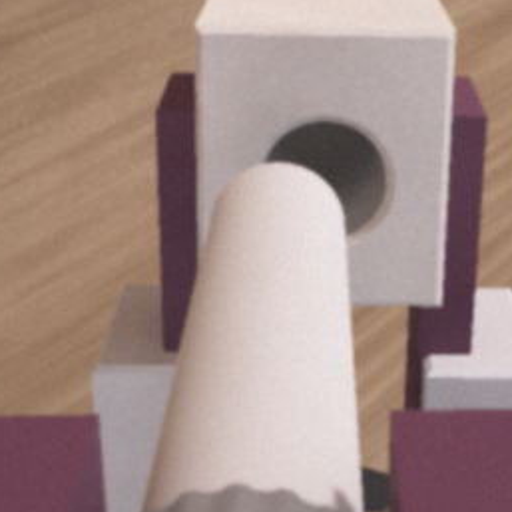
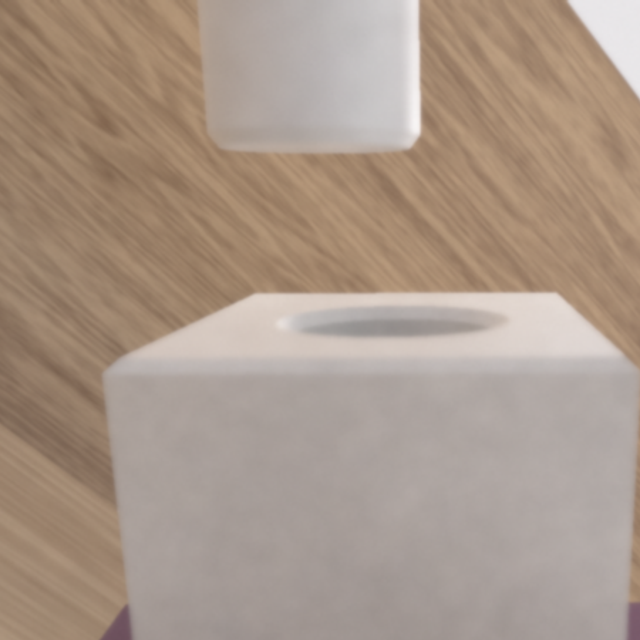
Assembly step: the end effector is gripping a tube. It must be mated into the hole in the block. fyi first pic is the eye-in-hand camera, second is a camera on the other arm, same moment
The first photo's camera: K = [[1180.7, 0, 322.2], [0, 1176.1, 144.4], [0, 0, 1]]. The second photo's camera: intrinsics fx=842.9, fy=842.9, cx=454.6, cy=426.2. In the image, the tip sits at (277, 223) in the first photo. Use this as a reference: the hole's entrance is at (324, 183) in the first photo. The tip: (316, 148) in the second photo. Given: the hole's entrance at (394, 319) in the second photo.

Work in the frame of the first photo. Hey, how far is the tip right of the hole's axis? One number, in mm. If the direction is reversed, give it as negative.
-5.8

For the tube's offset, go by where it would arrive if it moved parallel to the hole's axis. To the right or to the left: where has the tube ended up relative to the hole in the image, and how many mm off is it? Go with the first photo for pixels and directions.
To the left, 5.8 mm

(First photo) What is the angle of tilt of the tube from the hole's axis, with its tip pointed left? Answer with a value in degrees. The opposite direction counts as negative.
0.0

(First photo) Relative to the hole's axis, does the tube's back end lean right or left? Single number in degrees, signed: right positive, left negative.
0.0

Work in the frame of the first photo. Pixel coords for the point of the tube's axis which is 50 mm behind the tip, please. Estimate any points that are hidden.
(259, 438)

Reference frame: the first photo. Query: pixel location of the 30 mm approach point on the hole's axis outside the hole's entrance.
(326, 272)

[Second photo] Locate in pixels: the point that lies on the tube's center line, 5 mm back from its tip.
(313, 79)

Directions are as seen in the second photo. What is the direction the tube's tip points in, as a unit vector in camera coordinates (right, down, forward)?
[0.00, 0.97, 0.26]

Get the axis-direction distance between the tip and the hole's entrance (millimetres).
13.5 mm

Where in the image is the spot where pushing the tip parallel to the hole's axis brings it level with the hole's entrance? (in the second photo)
(323, 320)

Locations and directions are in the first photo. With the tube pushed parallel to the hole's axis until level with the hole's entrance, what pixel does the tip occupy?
(280, 187)

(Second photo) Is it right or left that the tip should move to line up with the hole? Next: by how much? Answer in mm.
right, 5.8 mm

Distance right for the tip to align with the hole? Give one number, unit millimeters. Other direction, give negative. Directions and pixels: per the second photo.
5.8
